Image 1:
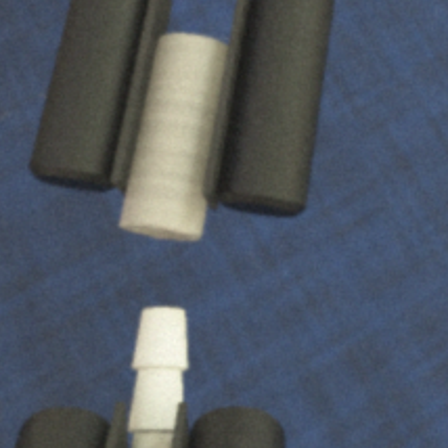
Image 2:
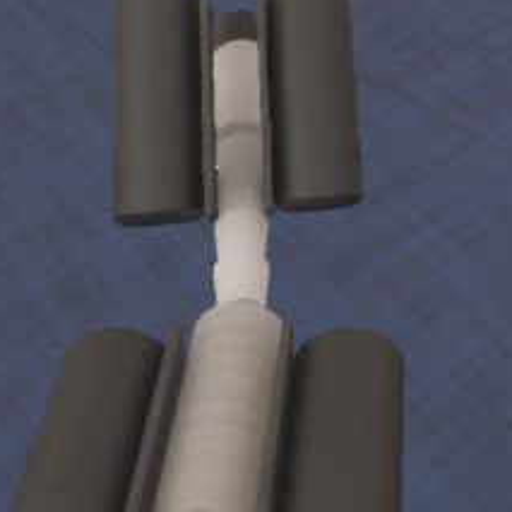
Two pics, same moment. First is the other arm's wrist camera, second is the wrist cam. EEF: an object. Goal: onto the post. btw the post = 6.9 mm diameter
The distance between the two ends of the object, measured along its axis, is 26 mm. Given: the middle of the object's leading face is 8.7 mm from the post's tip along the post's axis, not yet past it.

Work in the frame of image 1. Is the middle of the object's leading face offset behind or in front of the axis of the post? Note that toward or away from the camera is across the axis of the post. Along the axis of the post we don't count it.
In front
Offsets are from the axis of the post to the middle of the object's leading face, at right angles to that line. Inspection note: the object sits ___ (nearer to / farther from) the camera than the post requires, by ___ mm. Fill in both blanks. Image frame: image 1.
Nearer to, 6 mm
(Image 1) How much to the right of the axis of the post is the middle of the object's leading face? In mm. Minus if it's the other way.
-1
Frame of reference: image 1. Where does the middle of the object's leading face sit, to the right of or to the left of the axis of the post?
Left
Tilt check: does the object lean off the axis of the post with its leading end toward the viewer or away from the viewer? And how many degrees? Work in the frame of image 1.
5 degrees away
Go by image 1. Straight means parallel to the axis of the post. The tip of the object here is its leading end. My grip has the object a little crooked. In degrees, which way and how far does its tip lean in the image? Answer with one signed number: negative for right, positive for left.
7°
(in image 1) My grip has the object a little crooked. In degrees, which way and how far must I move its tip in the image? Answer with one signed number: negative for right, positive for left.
-7°
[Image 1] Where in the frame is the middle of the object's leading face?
(160, 233)
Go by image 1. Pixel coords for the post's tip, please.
(163, 311)
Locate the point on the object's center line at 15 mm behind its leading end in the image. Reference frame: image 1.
(181, 120)
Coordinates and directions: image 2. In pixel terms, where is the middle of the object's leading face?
(241, 336)
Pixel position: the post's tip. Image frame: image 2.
(241, 314)
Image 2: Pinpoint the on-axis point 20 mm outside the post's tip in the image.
(241, 465)
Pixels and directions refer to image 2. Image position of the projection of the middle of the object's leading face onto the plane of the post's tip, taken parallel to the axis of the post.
(241, 276)
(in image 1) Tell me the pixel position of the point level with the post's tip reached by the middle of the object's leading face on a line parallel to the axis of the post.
(155, 303)
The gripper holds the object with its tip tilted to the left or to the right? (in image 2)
The tip is tilted to the right.
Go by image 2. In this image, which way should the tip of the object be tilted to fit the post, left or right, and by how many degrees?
Left, 8 degrees
